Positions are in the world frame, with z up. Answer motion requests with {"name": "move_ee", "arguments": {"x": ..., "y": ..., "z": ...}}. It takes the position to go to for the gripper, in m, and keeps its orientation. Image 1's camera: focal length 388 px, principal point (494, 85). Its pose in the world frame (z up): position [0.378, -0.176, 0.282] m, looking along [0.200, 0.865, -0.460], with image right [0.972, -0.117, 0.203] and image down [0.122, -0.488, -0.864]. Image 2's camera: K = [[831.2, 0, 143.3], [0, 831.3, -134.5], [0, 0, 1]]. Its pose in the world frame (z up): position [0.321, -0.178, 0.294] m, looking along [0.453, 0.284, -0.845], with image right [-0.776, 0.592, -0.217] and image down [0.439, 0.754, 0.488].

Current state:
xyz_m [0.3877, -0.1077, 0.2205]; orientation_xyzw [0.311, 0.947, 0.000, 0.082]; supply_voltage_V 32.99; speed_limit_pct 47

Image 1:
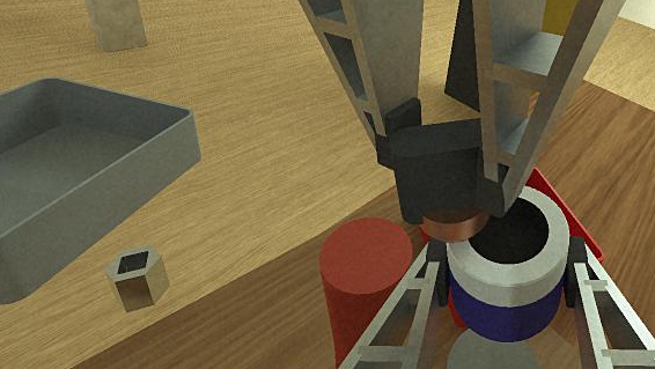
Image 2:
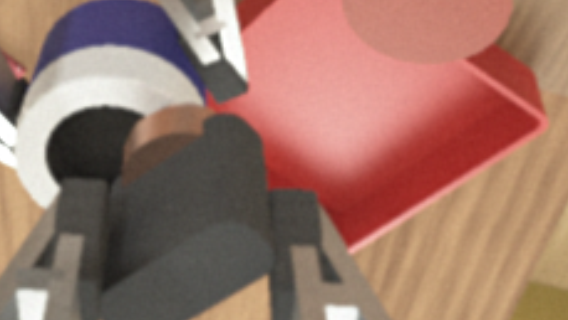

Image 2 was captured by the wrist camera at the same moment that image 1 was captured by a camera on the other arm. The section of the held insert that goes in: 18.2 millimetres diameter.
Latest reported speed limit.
47%

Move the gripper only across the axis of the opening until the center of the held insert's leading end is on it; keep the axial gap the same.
{"name": "move_ee", "arguments": {"x": 0.4004, "y": -0.1103, "z": 0.2231}}

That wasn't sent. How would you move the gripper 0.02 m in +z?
{"name": "move_ee", "arguments": {"x": 0.3877, "y": -0.1077, "z": 0.2405}}
